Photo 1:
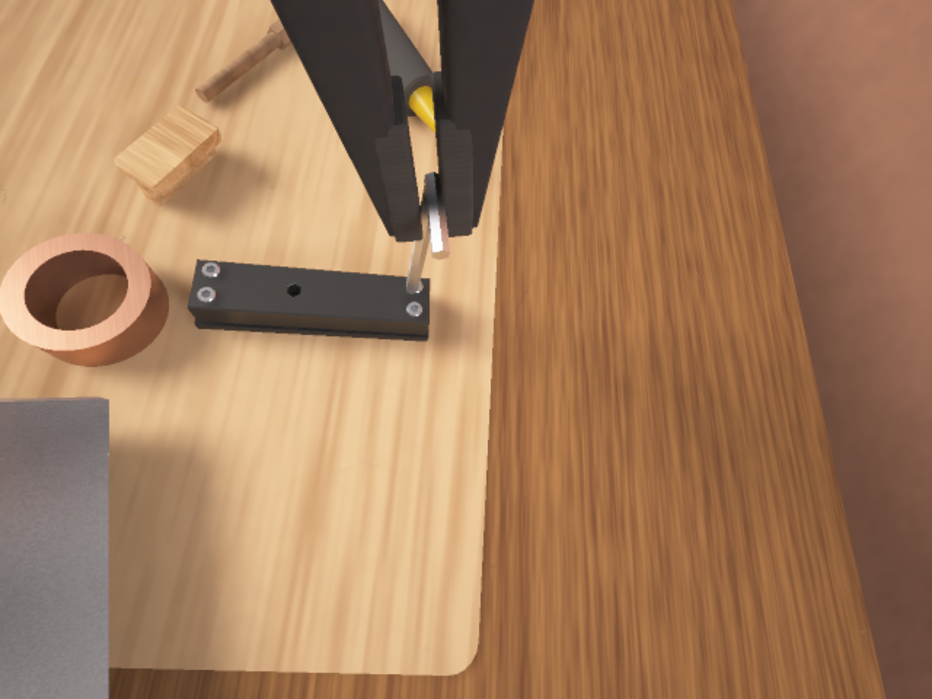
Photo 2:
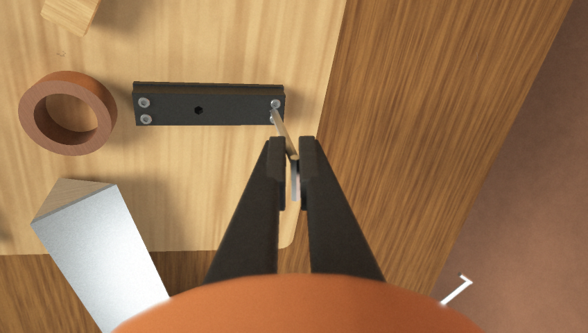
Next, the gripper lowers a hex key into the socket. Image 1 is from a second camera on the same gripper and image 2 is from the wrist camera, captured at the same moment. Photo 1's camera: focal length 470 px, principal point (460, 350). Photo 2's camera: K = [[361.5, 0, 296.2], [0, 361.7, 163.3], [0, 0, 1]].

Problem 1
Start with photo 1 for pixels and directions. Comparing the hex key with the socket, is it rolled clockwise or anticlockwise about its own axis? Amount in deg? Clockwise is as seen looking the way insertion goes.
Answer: Unclear from this view: somewhere between 13° clockwise and 15° anticlockwise. A closer look or another angle would help.
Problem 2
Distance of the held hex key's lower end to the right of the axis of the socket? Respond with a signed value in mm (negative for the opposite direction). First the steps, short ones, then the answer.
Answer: Tip at (411, 288), socket at (294, 290)
Gap along the axis ≈ 4.8 mm
Pushed straight in, it lands at (410, 295)
Its miss has a component of 116.0 px to the right
Scale that way ≈ 2.98 px/mm
Offset = 116.0 / 2.98 = 38.9 mm
Answer: 38.9
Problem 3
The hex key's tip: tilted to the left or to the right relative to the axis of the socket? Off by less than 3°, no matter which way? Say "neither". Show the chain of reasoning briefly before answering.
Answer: Tip at (411, 288)
50 mm back along its center line: (431, 195)
If it were straight, that would be at (431, 195)
The difference has a component of 0.0 px to the right
At about 4.05 px/mm, that's 0.0 / 4.05 = 0.0 mm
Its tail end leans asin(0.0 / 50) = 0° that way
Answer: neither
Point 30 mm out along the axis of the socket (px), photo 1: (279, 240)
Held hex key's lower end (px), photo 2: (273, 111)
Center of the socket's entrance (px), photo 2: (198, 110)
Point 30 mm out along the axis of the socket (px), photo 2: (198, 135)
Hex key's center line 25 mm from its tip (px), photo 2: (282, 131)
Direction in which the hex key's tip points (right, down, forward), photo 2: [-0.22, -0.50, 0.84]
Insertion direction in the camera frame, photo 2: [-0.22, -0.50, 0.84]
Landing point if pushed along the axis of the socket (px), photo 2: (272, 108)
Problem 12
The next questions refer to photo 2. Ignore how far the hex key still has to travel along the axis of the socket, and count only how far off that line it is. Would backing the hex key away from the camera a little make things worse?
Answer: Yes
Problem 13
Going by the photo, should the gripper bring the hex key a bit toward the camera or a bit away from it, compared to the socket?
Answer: A bit toward the camera, 6.4 mm.
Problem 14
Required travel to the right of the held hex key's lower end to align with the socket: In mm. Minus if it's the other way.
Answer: -38.4
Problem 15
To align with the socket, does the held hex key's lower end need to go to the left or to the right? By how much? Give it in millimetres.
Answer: 38.4 mm left
